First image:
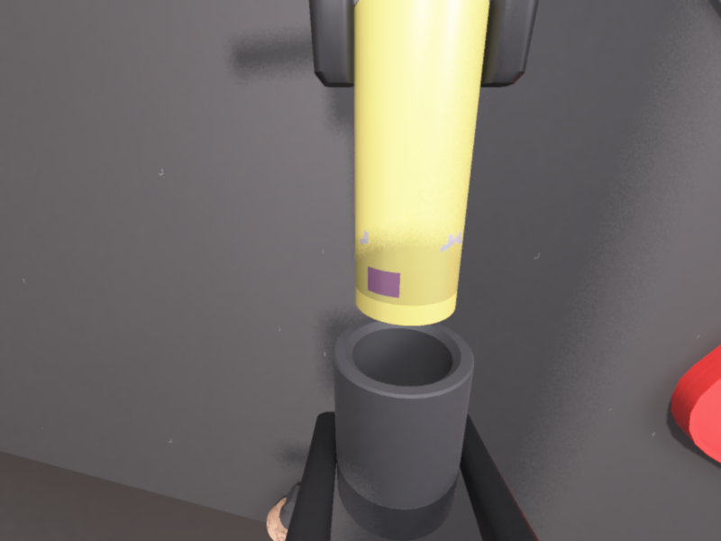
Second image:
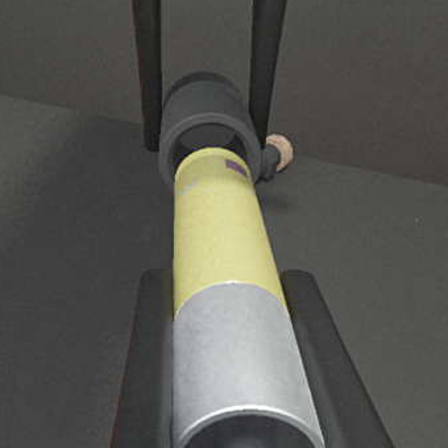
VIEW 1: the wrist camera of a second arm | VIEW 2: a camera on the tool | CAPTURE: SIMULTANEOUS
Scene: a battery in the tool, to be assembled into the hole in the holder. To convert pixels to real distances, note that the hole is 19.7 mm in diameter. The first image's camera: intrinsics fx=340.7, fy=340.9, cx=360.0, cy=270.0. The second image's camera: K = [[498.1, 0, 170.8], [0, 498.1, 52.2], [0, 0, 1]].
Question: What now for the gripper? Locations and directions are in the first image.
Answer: It's lined up and straight, so push it straight in.
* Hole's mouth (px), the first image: (402, 347)
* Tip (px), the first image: (404, 302)
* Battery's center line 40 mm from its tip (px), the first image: (417, 53)
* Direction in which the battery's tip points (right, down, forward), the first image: [0.00, 0.93, 0.36]
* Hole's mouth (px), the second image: (210, 162)
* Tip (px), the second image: (212, 181)
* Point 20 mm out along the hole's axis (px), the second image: (215, 205)
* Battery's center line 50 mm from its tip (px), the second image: (235, 359)
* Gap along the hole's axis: 10.0 mm
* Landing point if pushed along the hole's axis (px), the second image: (210, 162)
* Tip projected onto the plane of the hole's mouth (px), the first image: (402, 347)
